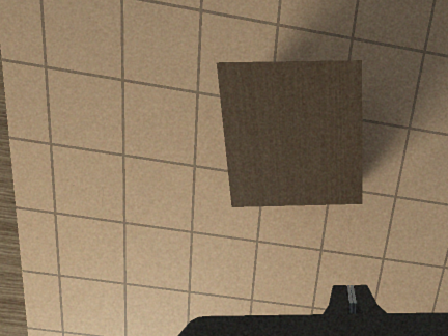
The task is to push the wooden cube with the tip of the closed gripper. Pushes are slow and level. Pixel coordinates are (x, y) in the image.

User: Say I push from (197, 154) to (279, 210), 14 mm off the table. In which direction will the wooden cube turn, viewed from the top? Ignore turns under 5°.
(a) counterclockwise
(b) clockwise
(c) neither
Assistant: a
